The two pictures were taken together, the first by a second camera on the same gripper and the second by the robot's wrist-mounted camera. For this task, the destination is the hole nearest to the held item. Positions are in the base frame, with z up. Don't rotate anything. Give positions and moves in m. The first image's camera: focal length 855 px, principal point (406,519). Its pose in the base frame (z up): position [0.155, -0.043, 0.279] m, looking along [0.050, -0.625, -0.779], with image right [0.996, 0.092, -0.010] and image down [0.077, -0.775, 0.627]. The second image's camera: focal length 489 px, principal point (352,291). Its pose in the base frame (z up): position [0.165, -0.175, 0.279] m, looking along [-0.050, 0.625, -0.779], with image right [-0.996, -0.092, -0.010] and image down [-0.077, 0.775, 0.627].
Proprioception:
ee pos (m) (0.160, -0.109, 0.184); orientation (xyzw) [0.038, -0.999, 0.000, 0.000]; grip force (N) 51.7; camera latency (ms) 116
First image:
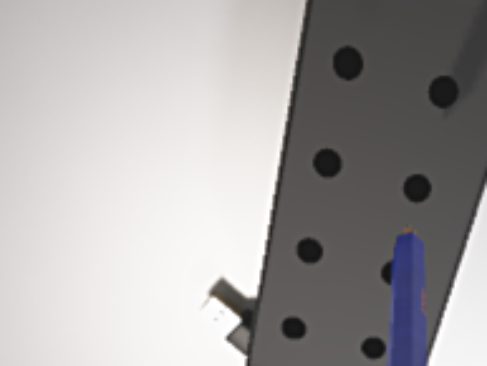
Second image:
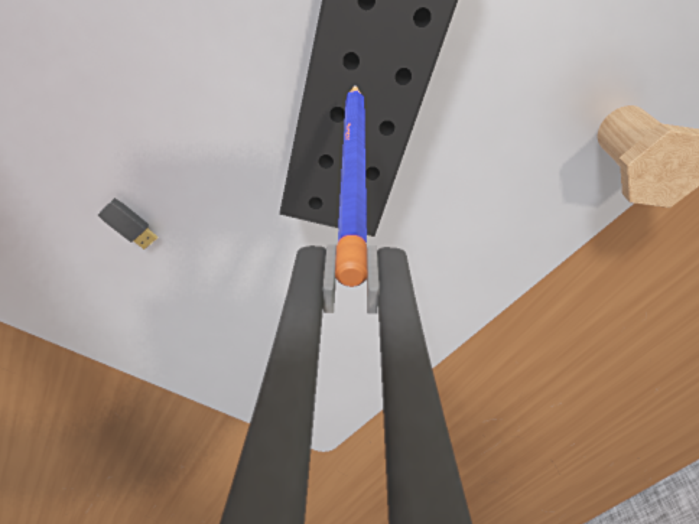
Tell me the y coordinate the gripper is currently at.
-0.109 m

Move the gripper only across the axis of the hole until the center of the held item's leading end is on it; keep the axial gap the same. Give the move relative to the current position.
(0.002, -0.001, 0.000)
